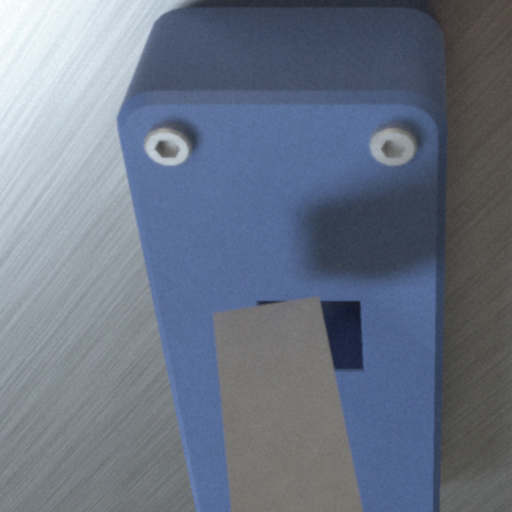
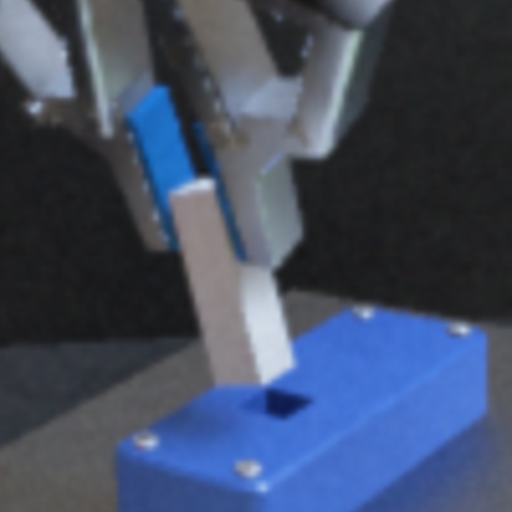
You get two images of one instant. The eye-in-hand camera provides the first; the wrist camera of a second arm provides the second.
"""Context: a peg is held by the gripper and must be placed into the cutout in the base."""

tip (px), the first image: (270, 338)
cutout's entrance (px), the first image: (312, 337)
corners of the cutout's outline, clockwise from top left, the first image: (258, 302), (360, 302), (363, 370), (266, 370)
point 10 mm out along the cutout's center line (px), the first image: (304, 405)
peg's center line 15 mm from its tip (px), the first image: (287, 457)
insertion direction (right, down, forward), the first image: [0.00, -0.58, 0.81]
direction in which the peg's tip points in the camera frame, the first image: [-0.22, -0.56, 0.80]
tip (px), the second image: (255, 376)
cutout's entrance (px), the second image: (275, 402)
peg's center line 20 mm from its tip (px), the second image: (230, 276)
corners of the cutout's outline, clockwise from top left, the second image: (233, 407), (266, 387), (317, 398), (284, 419)
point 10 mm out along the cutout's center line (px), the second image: (273, 355)
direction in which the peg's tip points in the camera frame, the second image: [0.26, 0.96, 0.11]
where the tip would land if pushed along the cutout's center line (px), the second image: (257, 425)
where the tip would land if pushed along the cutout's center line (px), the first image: (280, 271)
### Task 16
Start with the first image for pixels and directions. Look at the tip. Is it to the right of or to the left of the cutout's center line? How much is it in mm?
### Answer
left, 4.6 mm
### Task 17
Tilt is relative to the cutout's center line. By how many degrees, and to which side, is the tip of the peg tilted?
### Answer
13° to the left
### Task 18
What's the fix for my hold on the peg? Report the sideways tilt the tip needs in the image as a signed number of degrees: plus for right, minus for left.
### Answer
13°
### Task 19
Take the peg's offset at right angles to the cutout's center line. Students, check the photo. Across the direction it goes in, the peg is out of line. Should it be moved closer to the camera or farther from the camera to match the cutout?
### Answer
Farther
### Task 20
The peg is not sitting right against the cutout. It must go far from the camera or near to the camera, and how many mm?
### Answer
Far from the camera, by 10.3 mm.
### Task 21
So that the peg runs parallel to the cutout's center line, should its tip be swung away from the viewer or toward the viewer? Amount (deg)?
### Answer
toward, 2 deg
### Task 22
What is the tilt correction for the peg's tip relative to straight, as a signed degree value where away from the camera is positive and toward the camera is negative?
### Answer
-2°
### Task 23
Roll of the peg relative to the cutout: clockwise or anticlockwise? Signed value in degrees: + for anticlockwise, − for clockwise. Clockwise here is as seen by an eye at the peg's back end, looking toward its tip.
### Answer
0
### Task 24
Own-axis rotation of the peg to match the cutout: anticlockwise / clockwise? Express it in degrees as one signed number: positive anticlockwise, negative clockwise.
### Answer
0
